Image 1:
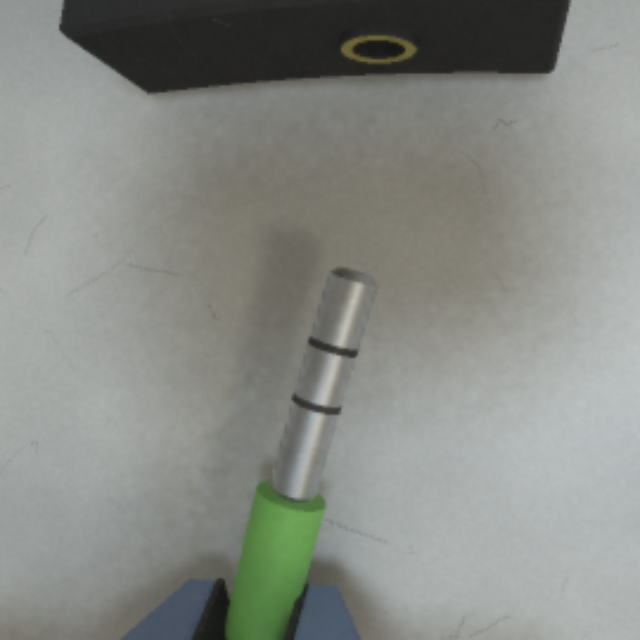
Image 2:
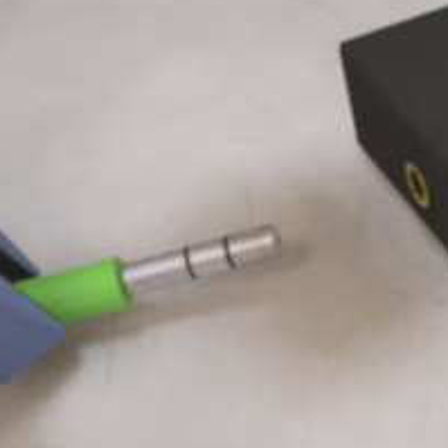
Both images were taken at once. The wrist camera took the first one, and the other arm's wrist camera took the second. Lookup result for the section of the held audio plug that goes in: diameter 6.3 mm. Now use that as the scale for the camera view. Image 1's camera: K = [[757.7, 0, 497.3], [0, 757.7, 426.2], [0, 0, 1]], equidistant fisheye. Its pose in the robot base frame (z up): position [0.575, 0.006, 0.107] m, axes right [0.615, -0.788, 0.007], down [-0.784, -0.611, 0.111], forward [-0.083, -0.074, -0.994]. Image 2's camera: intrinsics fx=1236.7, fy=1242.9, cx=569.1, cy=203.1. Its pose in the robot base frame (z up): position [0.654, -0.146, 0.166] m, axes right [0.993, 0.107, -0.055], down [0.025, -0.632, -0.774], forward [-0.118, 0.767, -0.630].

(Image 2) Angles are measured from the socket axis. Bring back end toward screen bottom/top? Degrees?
Toward screen bottom, 6.9°

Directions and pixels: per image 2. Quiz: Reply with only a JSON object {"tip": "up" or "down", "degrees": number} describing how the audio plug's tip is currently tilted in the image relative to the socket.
{"tip": "down", "degrees": 6.9}

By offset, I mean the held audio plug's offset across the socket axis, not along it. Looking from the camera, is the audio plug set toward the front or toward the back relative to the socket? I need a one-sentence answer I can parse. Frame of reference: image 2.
It is set toward the back.

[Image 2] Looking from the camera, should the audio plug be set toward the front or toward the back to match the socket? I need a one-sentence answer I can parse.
It should be set toward the front.

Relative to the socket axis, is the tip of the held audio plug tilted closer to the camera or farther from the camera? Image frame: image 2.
Closer

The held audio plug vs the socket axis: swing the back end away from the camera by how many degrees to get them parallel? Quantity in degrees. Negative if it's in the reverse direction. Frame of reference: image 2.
-17.8
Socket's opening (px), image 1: (378, 49)
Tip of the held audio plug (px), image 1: (356, 271)
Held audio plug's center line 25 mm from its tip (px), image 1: (300, 460)
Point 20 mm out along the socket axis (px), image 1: (373, 202)
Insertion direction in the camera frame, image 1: [0.01, -0.99, -0.11]
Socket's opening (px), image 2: (417, 185)
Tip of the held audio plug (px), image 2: (279, 238)
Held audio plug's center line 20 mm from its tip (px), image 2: (176, 266)
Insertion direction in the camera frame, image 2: [0.85, -0.37, 0.37]
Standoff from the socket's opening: 28.3 mm
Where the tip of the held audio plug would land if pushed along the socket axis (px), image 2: (413, 184)
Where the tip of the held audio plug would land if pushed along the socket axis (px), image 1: (362, 54)

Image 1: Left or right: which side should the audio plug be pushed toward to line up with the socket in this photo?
right

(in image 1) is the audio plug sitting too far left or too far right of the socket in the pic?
too far left

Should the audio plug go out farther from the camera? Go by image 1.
No

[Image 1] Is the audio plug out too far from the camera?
Yes
